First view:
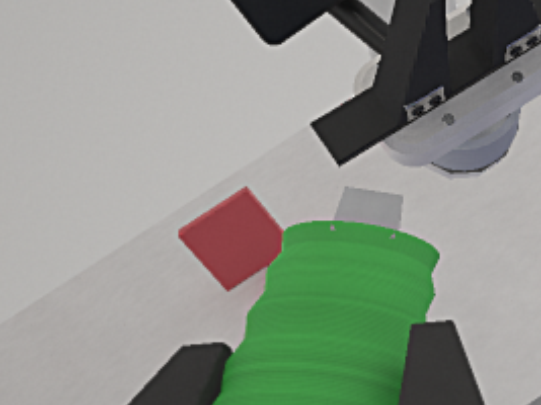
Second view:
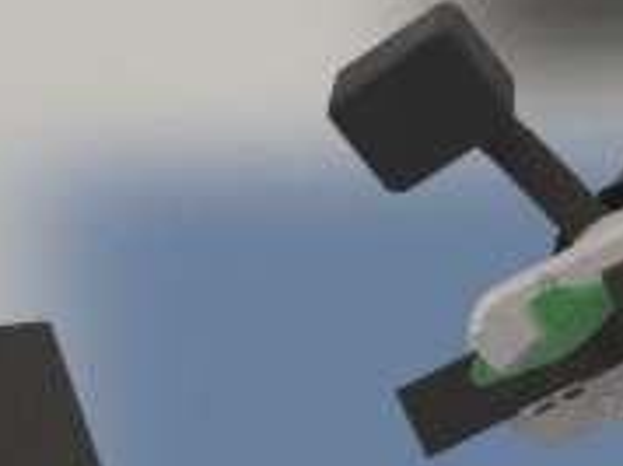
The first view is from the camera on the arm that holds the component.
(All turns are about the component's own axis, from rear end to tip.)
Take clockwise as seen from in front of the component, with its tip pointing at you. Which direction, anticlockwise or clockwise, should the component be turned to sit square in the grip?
Clockwise

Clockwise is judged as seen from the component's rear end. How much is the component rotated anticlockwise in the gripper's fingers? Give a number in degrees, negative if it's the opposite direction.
-15

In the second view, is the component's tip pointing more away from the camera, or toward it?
Toward
